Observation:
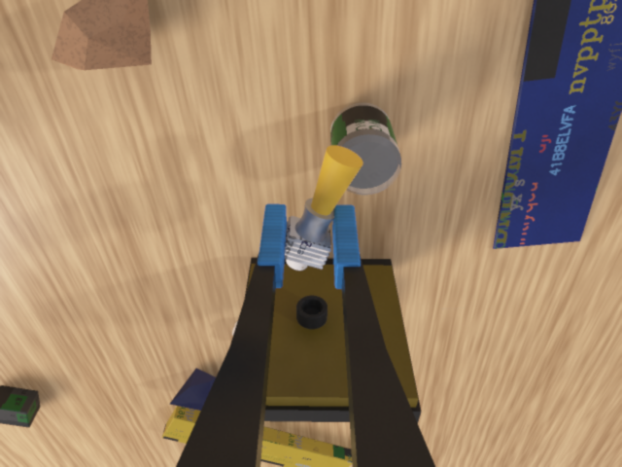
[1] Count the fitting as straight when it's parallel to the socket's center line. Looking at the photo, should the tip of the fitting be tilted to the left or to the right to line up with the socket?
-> To the right.

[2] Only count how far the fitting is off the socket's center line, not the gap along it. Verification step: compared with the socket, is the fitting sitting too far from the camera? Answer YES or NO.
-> NO

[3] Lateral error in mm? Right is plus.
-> -6.7 mm
